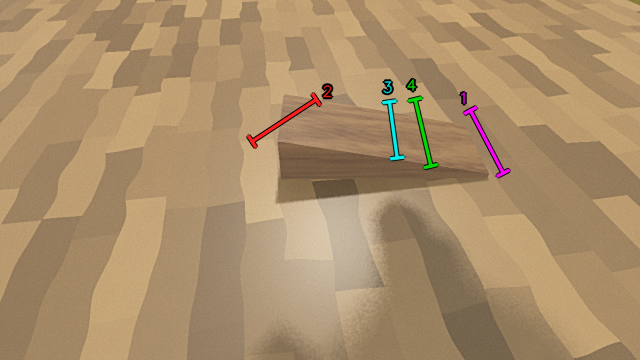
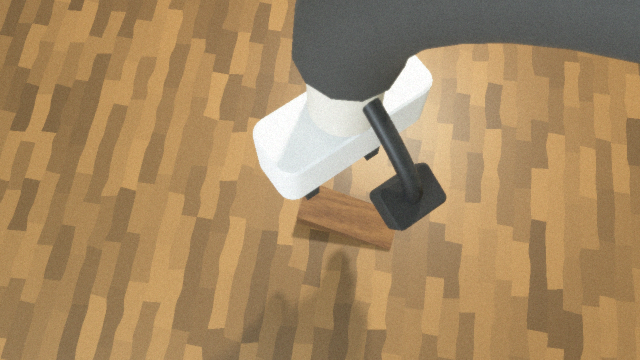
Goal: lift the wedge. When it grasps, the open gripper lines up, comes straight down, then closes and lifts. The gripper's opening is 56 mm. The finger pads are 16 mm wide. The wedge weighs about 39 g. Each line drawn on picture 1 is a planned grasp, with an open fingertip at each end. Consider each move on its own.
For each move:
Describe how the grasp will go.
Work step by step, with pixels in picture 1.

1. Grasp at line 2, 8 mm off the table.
Open fingertips: (252, 141) and (316, 99)
Way in: clear.
The fingers overlap it by 17 mm from their tips.
They meet a corner or a slope.
That's too steep for friction to hold.
Answer: It slips out as the fingers close.

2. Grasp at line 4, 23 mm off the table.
Open fingertips: (430, 166) and (415, 99)
Way in: clear.
Between the pads: nothing. They close 11 mm short of it.
Answer: The fingers miss it, and close on air.
